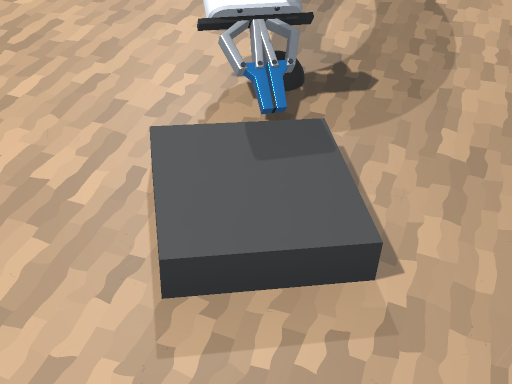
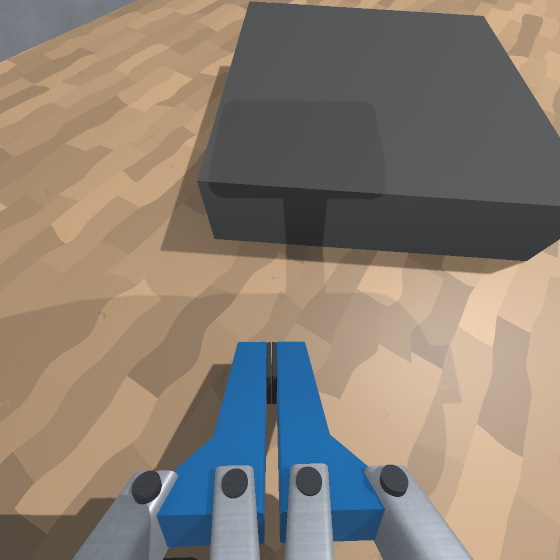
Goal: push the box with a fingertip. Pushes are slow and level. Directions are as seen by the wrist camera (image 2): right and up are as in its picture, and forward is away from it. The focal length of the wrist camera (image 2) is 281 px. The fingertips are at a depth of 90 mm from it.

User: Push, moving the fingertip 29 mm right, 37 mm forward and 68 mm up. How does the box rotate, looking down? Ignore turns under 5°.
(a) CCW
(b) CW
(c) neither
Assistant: c

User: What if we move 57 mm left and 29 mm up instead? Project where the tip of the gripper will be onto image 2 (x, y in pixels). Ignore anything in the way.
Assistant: (91, 265)

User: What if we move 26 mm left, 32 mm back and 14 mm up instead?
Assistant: (138, 329)

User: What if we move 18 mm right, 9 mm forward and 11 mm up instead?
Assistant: (323, 316)

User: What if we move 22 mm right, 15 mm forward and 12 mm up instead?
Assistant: (333, 312)
